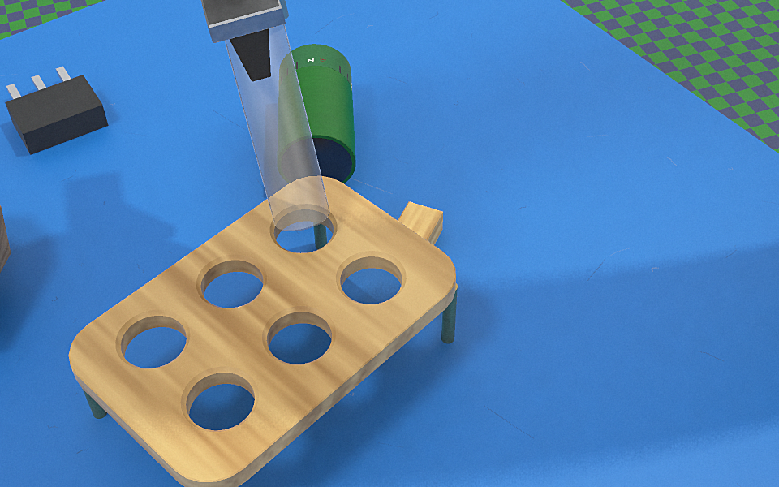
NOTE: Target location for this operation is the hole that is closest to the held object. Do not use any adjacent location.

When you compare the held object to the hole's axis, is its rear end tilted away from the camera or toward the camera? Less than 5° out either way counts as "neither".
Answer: away
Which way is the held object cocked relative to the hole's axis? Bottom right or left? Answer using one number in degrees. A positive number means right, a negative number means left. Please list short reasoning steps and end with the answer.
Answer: Bottom at [302, 219]
50 mm back along its center line: [268, 88]
If it were straight, that would be at [291, 113]
The difference has a component of 20.1 px left
At about 3.02 px/mm, that's 20.1 / 3.02 = 6.7 mm
Its rear end leans asin(6.7 / 50) = 8° that way, so its bottom points right
Answer: +8
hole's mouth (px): [303, 228]
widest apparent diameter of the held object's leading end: 52 px
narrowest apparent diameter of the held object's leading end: 20 px
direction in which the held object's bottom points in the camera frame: [0.19, 0.88, 0.43]
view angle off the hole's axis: 43°
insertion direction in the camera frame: [0.01, 0.67, 0.75]
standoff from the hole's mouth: 4.9 mm
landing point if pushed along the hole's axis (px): [303, 229]
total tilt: 25°
